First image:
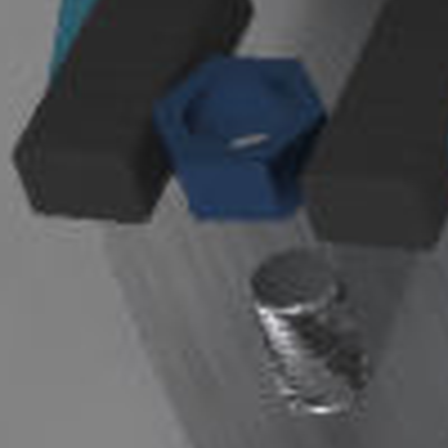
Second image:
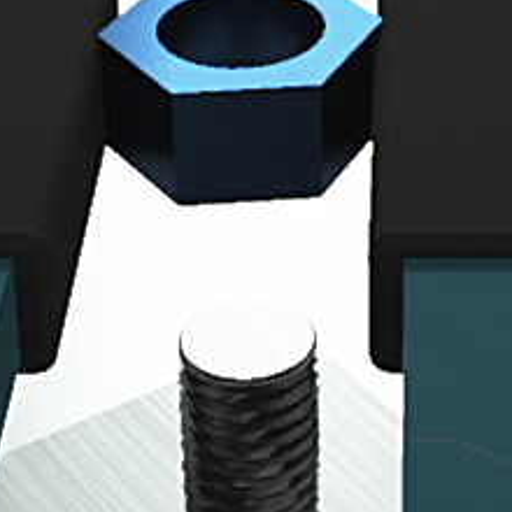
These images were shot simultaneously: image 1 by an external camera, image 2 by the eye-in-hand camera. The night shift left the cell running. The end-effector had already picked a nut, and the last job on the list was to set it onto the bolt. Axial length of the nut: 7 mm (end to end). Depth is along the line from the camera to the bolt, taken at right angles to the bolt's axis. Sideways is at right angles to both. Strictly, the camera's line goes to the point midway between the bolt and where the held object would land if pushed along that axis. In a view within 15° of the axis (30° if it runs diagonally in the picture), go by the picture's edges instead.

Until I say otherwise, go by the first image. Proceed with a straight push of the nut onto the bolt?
Yes. It's lined up and straight, so guide it straight on.
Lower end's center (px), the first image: (257, 170)
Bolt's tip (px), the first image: (293, 278)
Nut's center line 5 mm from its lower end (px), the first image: (243, 126)
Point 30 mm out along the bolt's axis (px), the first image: (208, 9)
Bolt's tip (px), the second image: (247, 337)
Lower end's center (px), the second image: (244, 140)
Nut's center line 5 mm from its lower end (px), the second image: (241, 57)
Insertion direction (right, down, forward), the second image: [0.00, 0.94, 0.35]
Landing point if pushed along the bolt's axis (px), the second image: (250, 337)
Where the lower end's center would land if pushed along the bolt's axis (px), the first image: (291, 278)

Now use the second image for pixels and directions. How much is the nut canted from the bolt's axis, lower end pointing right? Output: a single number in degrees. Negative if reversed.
0
